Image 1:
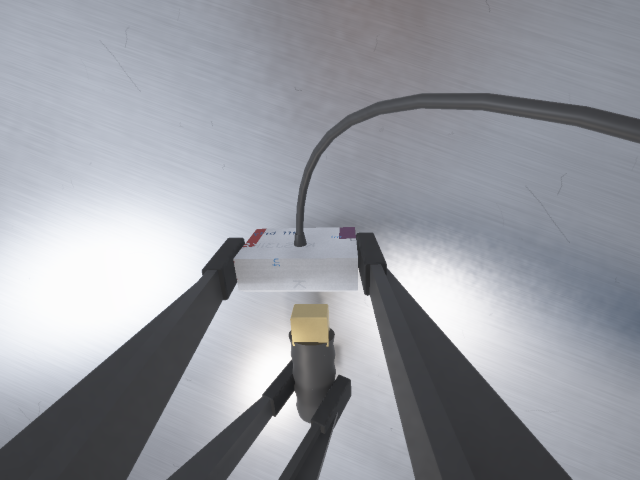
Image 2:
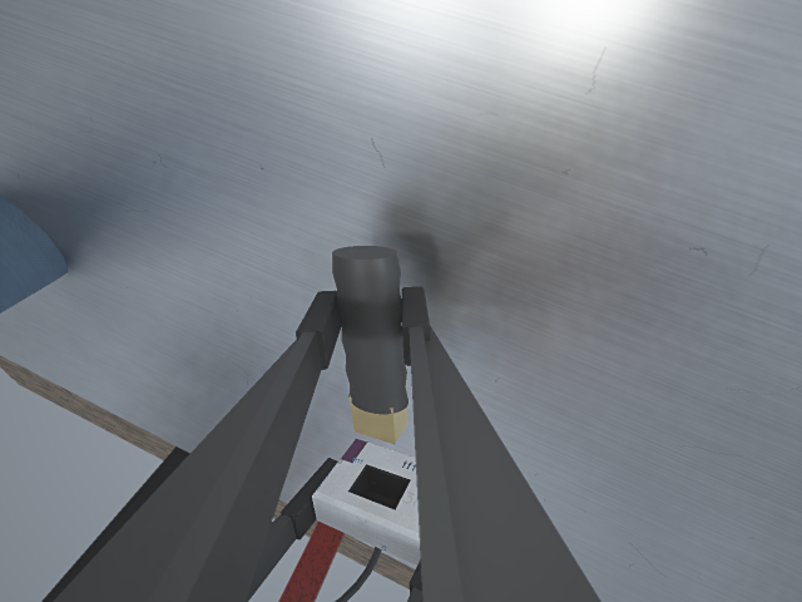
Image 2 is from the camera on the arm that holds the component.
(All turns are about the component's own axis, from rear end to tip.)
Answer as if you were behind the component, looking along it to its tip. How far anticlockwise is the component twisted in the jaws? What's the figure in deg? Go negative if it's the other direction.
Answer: -25
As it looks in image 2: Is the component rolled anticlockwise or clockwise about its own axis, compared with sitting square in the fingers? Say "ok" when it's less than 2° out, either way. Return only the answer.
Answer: clockwise
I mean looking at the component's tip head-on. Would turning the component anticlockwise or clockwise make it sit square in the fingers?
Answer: clockwise
